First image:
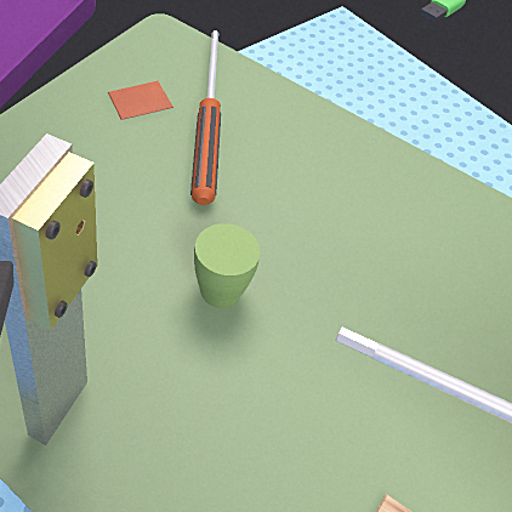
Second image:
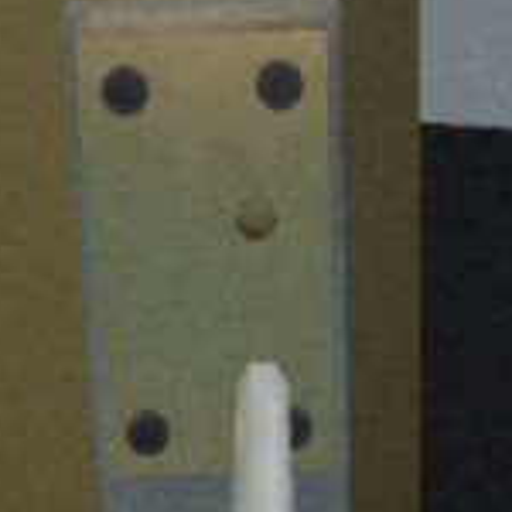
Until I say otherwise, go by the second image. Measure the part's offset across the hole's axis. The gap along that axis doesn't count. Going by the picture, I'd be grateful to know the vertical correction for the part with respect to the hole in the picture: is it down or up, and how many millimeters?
Down, 4.5 mm
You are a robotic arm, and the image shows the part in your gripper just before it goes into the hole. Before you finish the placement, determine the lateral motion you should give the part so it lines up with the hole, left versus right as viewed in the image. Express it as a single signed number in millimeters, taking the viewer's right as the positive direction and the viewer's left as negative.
-0.7 mm
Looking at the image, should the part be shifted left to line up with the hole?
Yes
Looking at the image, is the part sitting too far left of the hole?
No
